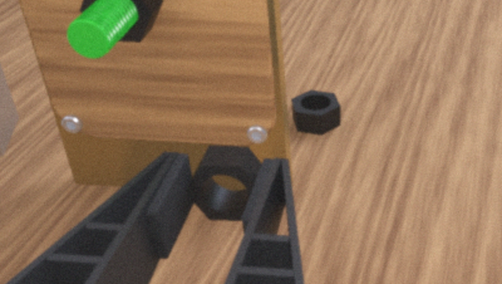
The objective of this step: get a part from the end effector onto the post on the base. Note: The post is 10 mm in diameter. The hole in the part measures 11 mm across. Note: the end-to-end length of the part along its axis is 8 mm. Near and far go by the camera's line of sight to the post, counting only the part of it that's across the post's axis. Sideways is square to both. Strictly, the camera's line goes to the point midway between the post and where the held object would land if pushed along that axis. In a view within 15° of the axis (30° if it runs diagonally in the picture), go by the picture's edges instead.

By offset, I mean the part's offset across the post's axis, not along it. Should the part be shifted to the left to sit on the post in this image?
Yes
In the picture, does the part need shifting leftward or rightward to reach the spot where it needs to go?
It needs shifting leftward.
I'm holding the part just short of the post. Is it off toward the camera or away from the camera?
It's off away from the camera.
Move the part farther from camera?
No
